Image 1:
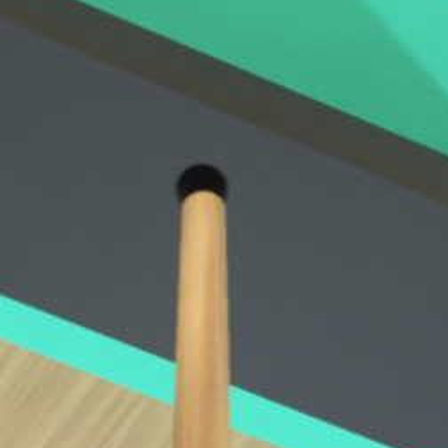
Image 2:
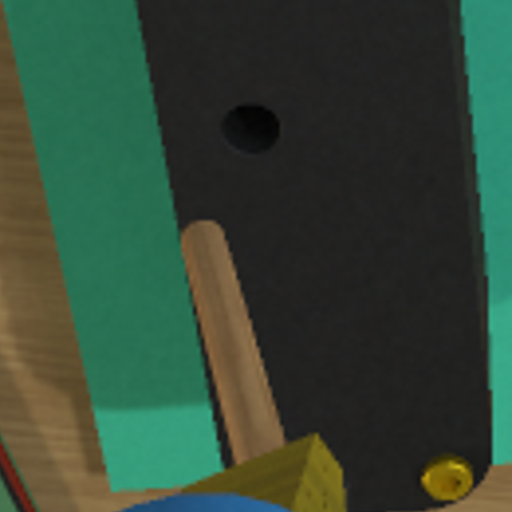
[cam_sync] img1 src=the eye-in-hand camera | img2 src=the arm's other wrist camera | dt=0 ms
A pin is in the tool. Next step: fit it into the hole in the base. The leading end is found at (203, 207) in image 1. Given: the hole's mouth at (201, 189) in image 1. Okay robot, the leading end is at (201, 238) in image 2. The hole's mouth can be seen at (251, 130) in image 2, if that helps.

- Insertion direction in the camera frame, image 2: [0.00, -0.49, 0.87]
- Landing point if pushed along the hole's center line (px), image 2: (219, 140)
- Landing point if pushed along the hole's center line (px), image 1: (205, 159)
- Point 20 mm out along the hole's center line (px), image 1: (198, 250)
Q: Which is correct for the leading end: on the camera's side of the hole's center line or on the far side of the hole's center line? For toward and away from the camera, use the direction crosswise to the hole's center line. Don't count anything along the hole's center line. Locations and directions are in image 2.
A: Far side
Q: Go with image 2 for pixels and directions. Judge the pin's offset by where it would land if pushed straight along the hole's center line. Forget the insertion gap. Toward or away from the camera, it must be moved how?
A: Toward the camera
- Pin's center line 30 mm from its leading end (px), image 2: (245, 398)
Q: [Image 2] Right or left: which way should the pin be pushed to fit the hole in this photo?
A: It should be pushed to the right.
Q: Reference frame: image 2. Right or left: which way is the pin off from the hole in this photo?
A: It's off to the left.
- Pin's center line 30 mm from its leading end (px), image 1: (201, 435)
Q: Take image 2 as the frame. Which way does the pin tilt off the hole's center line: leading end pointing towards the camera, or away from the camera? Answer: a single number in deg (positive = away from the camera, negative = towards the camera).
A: 10
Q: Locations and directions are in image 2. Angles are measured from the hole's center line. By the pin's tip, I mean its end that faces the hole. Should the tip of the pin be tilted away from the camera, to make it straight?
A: No
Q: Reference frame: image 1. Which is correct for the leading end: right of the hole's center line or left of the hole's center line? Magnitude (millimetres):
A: Right, 0.3 mm
